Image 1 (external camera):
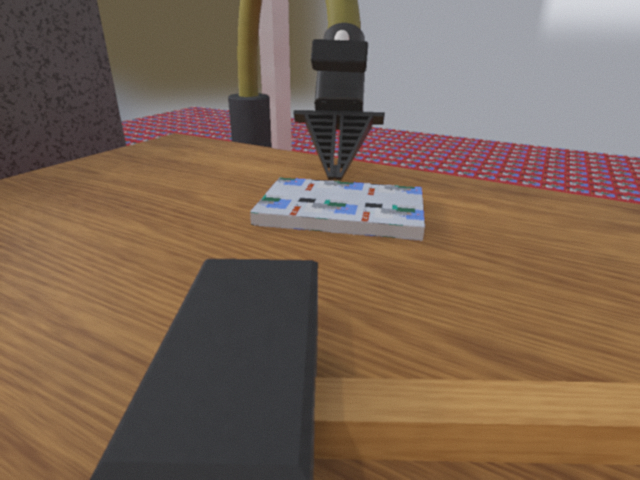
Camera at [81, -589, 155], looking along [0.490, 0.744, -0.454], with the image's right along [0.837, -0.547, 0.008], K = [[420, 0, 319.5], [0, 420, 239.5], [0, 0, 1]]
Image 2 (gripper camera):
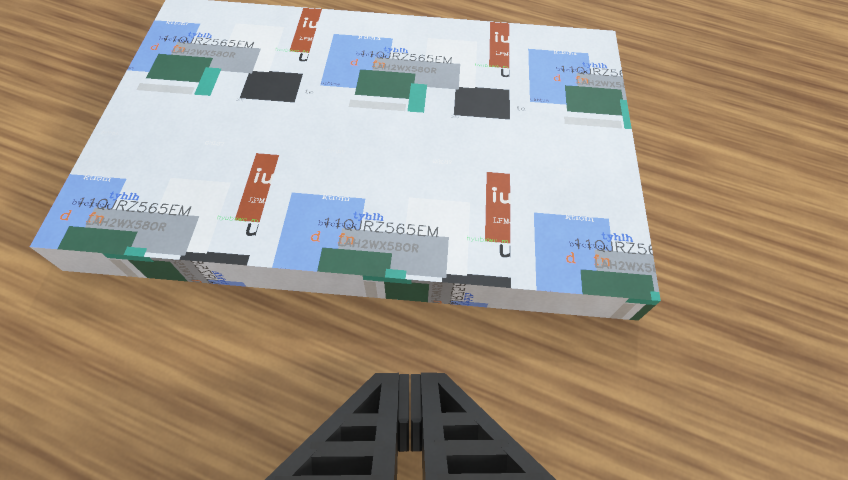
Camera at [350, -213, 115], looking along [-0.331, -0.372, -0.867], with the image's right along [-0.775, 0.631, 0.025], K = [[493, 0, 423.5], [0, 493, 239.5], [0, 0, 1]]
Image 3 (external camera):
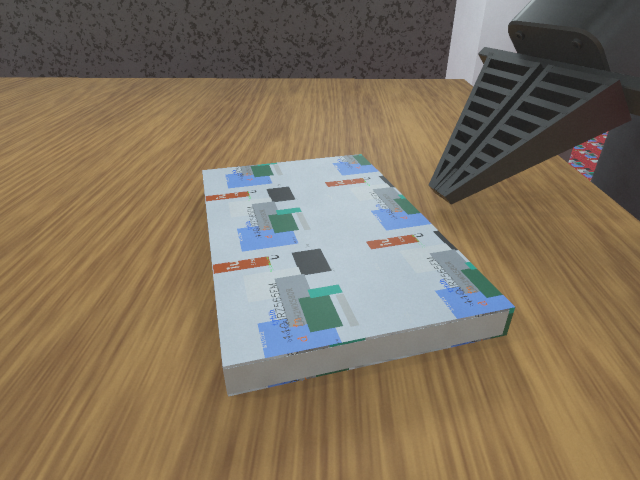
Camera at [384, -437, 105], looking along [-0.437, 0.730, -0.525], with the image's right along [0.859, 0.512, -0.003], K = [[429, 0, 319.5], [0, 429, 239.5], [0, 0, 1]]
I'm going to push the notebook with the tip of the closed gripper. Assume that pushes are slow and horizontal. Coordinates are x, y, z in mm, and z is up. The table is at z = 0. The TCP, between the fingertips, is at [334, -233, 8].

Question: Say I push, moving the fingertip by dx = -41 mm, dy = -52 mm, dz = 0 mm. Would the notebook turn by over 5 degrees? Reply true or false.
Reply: true
